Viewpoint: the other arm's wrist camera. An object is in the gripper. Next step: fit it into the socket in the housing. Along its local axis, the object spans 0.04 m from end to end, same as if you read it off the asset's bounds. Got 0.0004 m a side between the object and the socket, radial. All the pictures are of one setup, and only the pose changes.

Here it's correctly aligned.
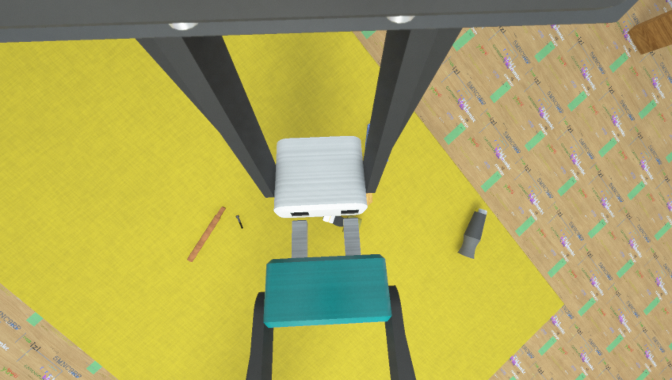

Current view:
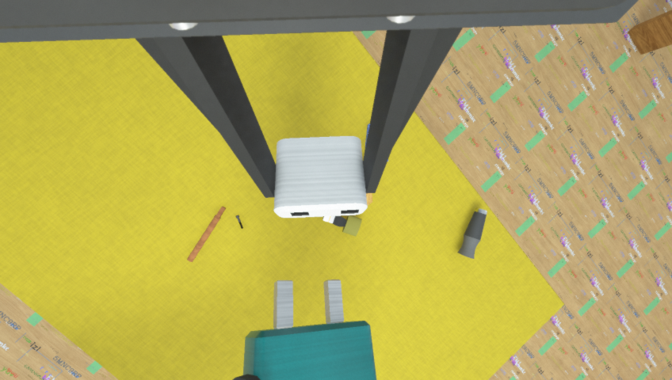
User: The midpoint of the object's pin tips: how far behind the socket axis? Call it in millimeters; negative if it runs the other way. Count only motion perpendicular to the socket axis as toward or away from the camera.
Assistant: 5
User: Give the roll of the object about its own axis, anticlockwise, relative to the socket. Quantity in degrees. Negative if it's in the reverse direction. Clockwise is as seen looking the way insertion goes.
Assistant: -30

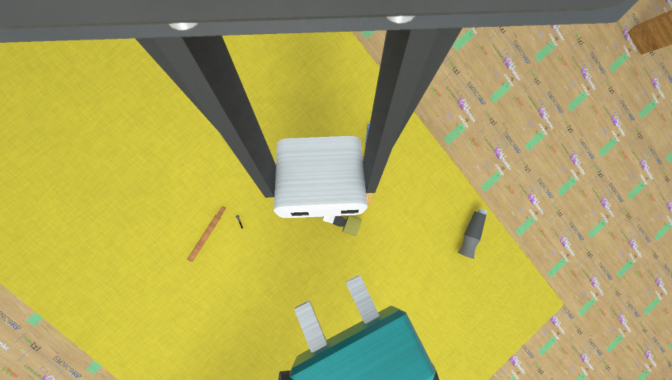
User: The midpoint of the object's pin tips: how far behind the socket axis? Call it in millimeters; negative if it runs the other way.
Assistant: 0
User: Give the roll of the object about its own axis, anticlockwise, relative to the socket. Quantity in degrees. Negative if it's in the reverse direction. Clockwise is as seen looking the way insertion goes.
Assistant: 1

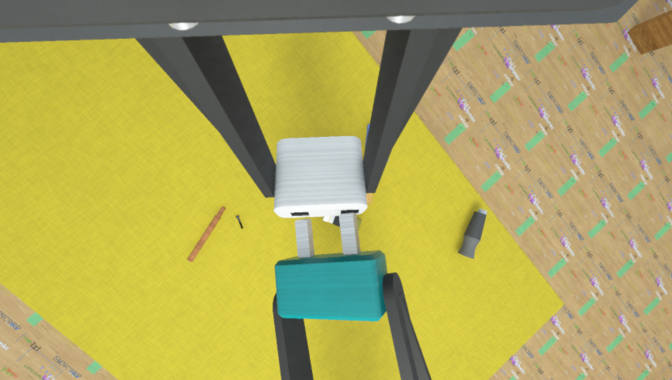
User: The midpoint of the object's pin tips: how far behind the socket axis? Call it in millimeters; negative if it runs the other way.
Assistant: 0
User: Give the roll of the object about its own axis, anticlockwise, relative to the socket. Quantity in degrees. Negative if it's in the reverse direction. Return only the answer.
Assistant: 26

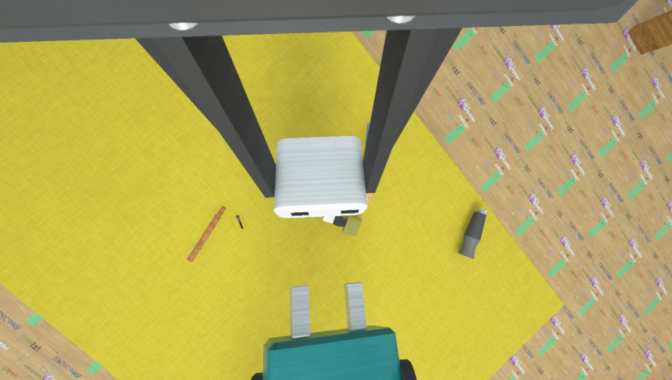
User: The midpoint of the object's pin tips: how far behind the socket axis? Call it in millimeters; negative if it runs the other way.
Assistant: -2
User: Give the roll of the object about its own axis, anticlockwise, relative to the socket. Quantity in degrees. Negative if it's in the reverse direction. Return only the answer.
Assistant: -19

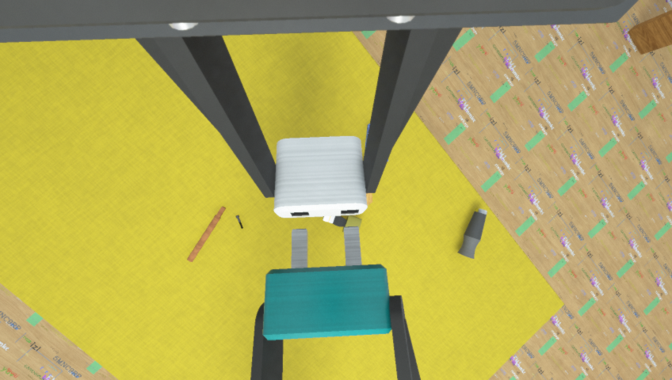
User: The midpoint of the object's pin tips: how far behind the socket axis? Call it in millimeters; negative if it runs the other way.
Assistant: 0
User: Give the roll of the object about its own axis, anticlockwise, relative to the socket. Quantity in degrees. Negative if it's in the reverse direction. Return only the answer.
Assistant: 0

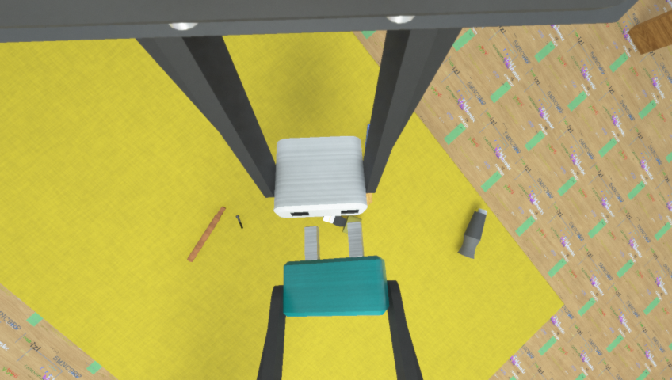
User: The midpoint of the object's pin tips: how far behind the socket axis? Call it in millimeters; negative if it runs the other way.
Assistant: 16
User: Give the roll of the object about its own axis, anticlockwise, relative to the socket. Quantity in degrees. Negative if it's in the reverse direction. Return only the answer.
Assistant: 16

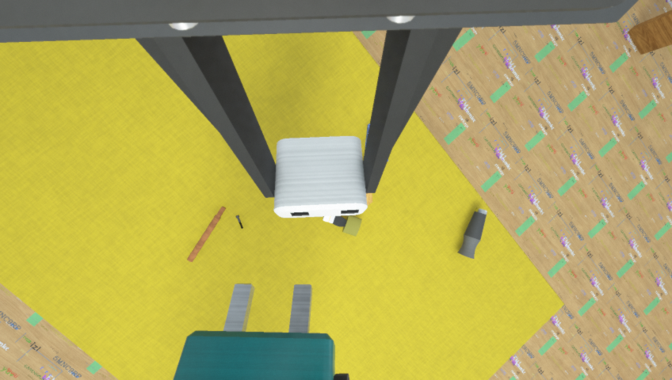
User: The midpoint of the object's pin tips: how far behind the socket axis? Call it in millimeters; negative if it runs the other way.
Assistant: -5
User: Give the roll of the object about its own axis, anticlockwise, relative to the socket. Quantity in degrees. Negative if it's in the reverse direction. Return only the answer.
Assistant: 2
